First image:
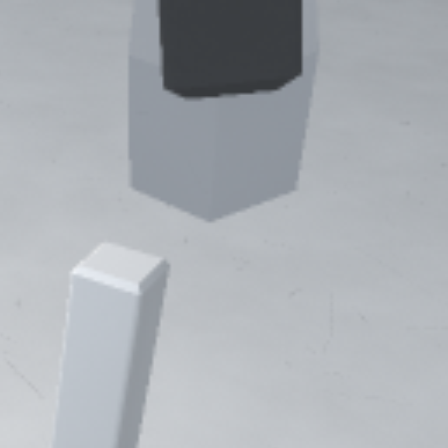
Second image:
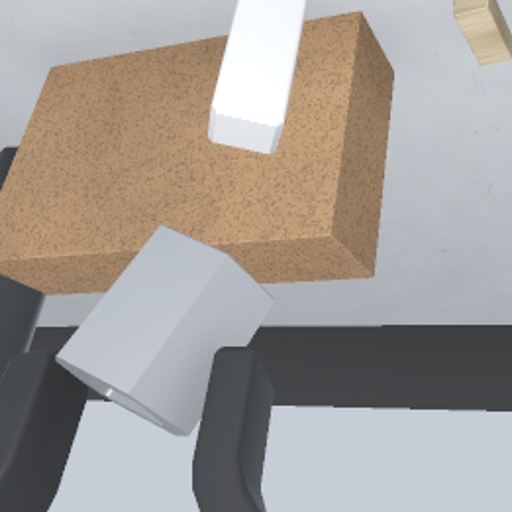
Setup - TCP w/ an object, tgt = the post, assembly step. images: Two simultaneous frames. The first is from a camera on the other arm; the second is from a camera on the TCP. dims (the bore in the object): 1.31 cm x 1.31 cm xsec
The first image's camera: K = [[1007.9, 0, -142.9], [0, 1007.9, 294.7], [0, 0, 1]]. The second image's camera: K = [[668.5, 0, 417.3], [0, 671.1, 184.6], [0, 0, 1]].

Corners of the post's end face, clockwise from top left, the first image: (78,265), (106,241), (164,258), (139,285)
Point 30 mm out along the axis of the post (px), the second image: (208,294)
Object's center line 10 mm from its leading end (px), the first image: (215,108)

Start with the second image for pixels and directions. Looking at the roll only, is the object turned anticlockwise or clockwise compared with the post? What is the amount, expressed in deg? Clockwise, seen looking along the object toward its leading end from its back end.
Anticlockwise, 21°
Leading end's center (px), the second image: (212,270)
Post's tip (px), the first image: (121,262)
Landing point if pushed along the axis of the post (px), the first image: (188,283)
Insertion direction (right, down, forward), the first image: [0.01, 0.85, 0.52]

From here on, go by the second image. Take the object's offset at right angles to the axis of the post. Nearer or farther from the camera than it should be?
farther

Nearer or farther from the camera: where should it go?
nearer

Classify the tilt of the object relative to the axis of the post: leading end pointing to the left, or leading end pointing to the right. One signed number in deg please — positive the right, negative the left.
22

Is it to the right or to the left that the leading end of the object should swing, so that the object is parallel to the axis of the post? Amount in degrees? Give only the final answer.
Left, 22°
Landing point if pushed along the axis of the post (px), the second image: (236,163)
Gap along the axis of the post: 22 mm
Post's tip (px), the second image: (244,134)
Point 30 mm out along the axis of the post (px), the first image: (147,91)
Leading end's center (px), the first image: (212,158)
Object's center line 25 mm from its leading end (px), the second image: (121,397)

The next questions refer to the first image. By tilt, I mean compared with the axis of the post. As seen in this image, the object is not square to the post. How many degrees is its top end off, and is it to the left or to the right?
5 degrees, to the left

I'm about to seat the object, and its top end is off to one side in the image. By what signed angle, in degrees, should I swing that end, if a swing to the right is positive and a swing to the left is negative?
5°
